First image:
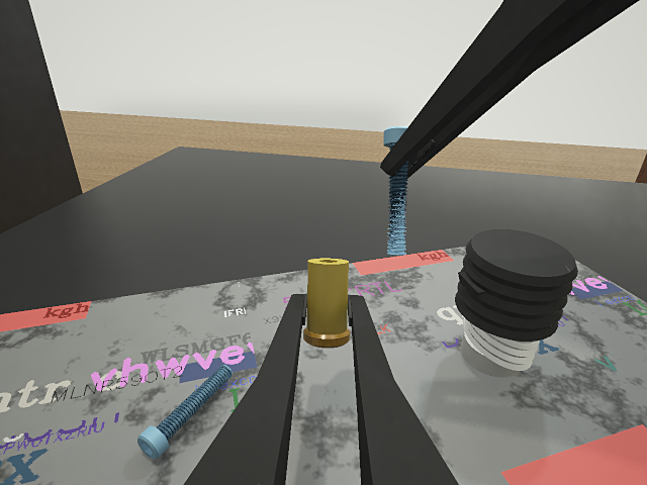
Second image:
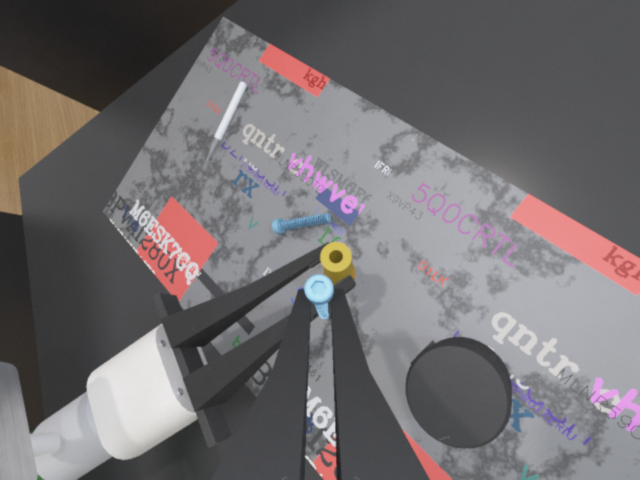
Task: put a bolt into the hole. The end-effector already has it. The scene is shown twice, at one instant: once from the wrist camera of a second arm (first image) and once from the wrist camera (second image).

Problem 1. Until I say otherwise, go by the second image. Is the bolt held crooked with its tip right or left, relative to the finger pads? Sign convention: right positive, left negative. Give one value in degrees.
4
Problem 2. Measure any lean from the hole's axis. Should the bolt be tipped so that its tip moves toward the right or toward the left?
Its tip should move toward the right.
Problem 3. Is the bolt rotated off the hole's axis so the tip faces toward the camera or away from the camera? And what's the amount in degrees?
toward, 1°
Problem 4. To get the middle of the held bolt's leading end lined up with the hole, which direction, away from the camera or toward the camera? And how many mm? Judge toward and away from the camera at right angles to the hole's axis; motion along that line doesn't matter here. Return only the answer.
away, 31 mm
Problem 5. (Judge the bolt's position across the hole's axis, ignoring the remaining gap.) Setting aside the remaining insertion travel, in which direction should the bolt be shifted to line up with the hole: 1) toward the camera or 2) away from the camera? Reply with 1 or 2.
2
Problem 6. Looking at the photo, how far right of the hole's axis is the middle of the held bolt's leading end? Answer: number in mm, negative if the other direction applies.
-15
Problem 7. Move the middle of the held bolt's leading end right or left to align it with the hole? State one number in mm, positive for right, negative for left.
15
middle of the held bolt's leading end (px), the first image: (396, 254)
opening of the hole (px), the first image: (328, 261)
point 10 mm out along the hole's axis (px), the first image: (328, 239)
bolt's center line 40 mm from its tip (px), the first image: (398, 154)
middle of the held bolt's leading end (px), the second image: (325, 312)
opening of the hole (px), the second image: (335, 256)
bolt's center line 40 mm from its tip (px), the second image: (320, 293)
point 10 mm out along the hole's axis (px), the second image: (334, 251)
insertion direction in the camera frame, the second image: [0.10, 0.36, 0.93]
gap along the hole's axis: 6 mm
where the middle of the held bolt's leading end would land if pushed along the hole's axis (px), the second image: (326, 314)
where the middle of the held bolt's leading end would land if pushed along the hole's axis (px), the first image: (395, 270)
